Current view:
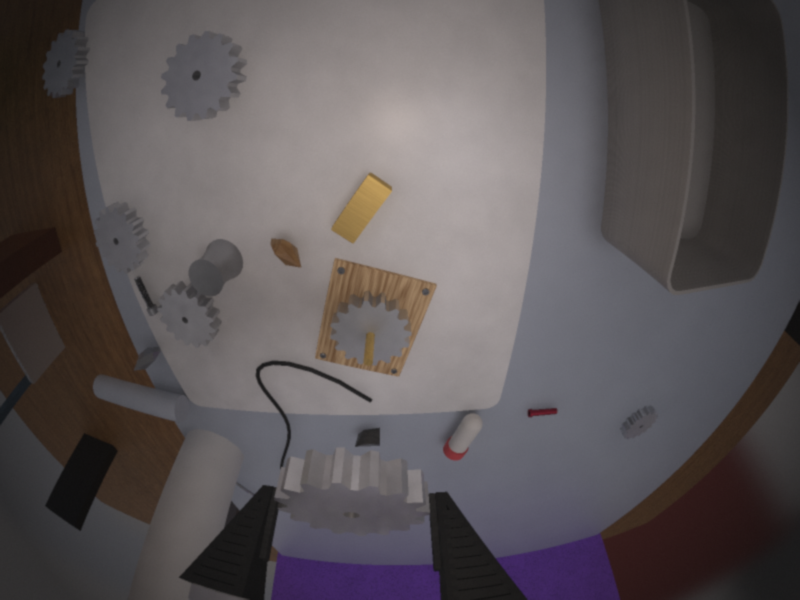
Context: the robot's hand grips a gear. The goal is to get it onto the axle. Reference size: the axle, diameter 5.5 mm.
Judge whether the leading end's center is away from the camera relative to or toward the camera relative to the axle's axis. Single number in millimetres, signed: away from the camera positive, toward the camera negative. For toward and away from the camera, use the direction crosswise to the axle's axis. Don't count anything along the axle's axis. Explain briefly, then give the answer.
Leading end at [353, 484], axle at [368, 362]
Gap along the axis ≈ 84.0 mm
Pushed straight on, it lands at [366, 338]
Its miss has a component of 23.9 px toward the camera
Scale that way ≈ 1.37 px/mm
Offset = 23.9 / 1.37 = 17.4 mm
Answer: -17.4
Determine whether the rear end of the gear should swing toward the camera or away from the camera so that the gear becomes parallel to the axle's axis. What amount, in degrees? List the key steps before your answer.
Leading end at [353, 484]
10 mm back along its center line: [351, 510]
If it were straight, that would be at [351, 510]
The difference has a component of 0.0 px away from the camera
At about 0.99 px/mm, that's 0.0 / 0.99 = 0.0 mm
Its rear end leans asin(0.0 / 10) = 0° that way
Answer: 0°
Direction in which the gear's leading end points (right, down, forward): [-0.02, -0.53, 0.85]
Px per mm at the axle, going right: 1.8
